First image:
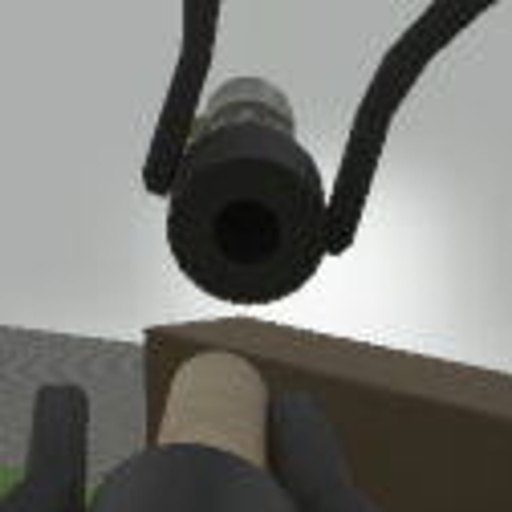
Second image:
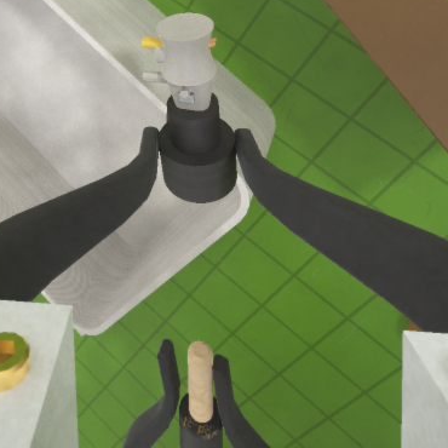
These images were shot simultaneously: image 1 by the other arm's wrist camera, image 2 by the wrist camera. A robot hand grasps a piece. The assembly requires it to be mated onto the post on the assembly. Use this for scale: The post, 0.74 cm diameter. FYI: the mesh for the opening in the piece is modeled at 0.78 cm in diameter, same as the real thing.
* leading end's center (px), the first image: [246, 231]
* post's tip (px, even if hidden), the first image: [220, 392]
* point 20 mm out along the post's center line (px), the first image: [233, 317]
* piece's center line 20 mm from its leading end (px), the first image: [247, 173]
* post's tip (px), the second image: [200, 350]
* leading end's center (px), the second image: [199, 174]
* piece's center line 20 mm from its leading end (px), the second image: [193, 112]
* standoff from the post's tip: 61.5 mm
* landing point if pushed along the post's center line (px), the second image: [200, 342]
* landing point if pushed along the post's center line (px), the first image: [214, 420]

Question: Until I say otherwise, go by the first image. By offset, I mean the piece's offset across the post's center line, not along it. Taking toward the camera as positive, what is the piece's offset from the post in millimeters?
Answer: -2.3 mm

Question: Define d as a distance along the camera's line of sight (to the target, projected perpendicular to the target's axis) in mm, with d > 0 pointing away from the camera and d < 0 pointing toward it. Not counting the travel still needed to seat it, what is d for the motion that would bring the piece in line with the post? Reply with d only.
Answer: -2.3

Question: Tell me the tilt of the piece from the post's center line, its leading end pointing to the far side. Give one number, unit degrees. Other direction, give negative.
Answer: +7

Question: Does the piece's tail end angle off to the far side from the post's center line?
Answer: no

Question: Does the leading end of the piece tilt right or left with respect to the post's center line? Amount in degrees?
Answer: 3 degrees right

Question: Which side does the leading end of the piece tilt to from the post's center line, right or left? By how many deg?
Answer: 3 degrees right
